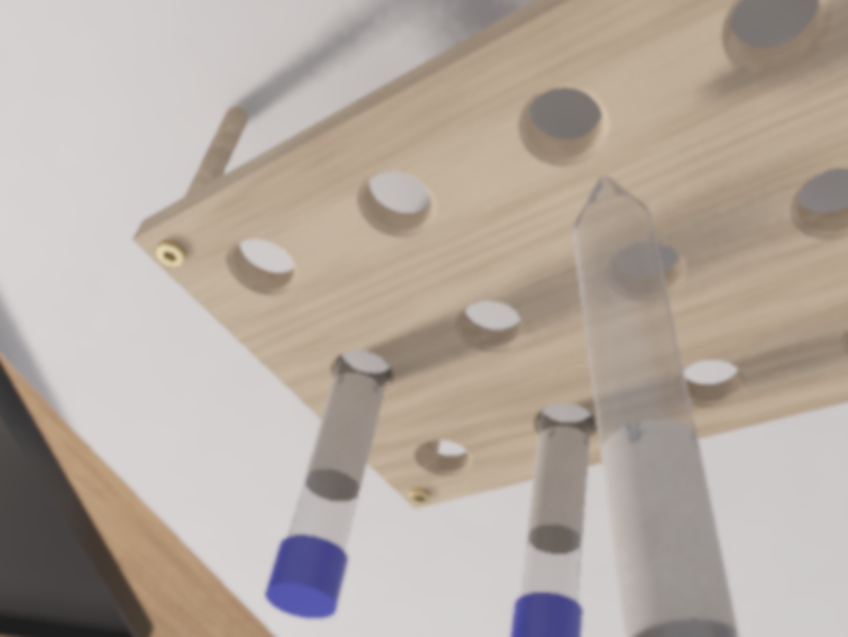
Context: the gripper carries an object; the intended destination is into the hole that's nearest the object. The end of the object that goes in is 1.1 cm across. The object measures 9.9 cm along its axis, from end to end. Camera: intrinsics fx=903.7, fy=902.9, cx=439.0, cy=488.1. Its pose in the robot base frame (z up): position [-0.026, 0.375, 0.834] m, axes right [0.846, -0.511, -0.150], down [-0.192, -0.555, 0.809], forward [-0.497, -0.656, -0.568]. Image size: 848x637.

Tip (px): [605, 184]
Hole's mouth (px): [563, 127]
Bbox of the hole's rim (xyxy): [524, 90, 602, 161]
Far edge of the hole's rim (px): [560, 161]
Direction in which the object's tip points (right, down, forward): [0.00, -0.82, 0.57]
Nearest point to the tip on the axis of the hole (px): [558, 170]
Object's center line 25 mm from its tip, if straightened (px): [596, 301]
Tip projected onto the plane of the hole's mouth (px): [608, 141]
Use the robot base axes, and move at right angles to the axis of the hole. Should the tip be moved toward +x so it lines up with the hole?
No
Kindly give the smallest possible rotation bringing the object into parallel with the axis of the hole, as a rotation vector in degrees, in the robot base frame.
[-5, -7, 0]
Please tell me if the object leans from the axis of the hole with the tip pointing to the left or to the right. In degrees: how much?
9° left
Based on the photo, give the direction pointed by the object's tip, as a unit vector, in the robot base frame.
[-0.13, 0.08, -0.99]
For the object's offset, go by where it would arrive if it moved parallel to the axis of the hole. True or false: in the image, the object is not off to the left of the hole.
True
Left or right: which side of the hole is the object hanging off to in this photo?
right
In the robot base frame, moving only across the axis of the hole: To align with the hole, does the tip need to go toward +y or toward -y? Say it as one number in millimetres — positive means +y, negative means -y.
5.1
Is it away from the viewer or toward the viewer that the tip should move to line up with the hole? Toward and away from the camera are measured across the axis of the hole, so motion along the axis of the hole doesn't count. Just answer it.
Toward
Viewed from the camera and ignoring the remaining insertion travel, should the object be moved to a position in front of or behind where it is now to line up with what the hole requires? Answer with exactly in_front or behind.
in_front
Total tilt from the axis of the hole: 9°
